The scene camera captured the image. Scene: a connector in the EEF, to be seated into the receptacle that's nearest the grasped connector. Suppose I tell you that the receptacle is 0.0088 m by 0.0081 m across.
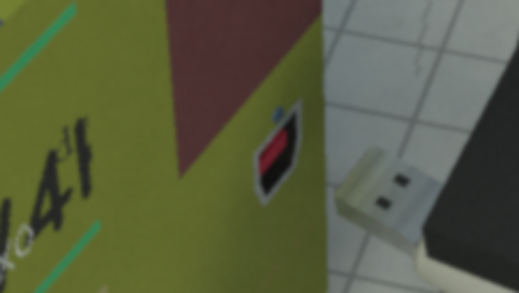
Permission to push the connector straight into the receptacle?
No. Tilt the connector's back end 7.9 degrees up in the image, pivoting on its tip. Twist it 14.4 degrees clockwise, as seen from its back end. Shift the connector 0.09 cm closer to the camera. Then push it straight in.

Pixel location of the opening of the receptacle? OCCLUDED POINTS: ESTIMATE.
(278, 156)

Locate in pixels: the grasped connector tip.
(355, 184)

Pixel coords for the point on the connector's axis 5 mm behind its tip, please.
(390, 205)

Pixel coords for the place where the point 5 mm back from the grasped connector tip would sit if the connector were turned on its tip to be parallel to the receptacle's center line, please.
(393, 199)

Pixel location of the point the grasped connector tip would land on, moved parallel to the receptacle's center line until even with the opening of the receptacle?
(281, 155)

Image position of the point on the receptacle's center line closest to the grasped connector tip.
(351, 185)
